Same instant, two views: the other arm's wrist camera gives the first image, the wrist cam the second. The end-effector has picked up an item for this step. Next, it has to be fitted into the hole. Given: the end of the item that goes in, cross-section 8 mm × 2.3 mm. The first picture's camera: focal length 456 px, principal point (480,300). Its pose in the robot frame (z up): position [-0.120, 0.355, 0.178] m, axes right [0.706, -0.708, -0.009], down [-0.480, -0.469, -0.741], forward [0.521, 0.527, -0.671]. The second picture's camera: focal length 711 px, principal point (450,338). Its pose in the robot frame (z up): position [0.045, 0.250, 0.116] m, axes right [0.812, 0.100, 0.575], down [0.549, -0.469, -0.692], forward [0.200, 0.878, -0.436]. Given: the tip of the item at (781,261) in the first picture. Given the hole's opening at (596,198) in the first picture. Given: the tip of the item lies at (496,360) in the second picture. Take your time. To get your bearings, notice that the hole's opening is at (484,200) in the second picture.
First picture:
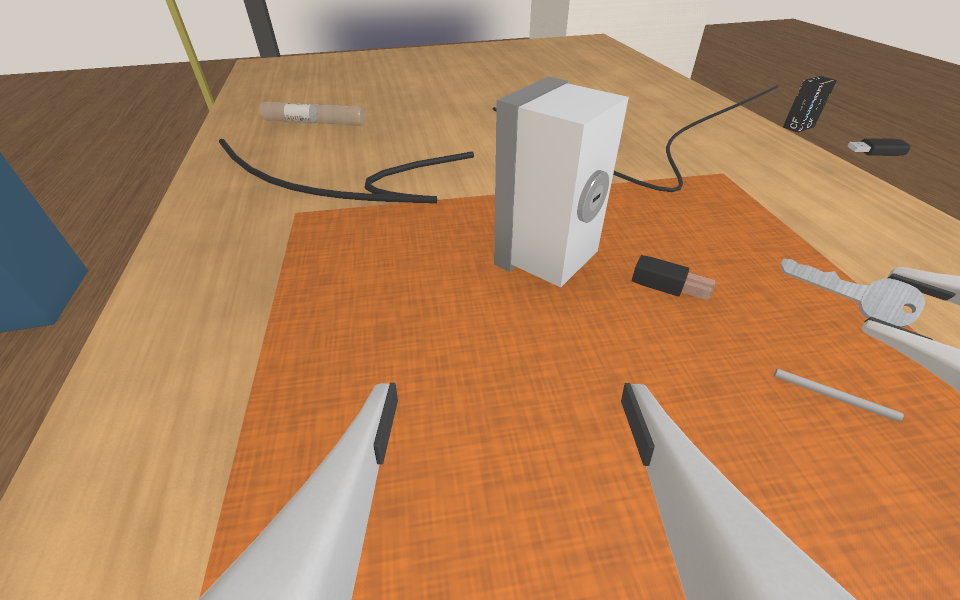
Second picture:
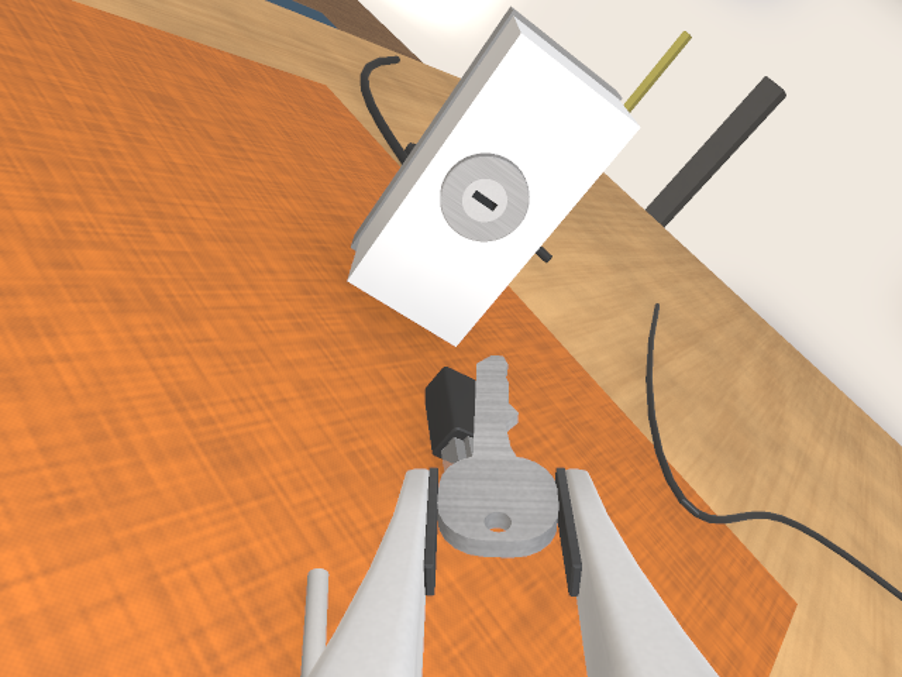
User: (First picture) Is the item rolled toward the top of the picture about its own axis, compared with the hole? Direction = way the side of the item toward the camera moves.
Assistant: No
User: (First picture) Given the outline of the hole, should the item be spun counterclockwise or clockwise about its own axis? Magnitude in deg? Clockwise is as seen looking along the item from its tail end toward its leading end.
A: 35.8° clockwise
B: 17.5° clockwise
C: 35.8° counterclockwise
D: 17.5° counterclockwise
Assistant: A
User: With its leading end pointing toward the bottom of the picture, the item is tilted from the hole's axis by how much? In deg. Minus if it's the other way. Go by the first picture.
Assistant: -1.9
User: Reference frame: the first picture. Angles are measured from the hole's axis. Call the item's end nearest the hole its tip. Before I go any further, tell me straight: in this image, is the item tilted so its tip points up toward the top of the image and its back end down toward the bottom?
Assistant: Yes
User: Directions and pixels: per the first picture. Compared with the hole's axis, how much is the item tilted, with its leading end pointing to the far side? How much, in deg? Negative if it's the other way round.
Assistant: 1.1
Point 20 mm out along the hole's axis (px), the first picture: (631,210)
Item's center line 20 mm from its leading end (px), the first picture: (833,281)
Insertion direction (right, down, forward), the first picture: [-0.78, -0.42, 0.47]
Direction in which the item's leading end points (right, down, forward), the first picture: [-0.76, -0.45, 0.48]
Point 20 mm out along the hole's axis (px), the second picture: (486,226)
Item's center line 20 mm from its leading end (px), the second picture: (497,422)
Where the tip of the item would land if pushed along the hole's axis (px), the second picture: (485,200)
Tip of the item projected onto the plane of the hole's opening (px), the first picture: (596,197)
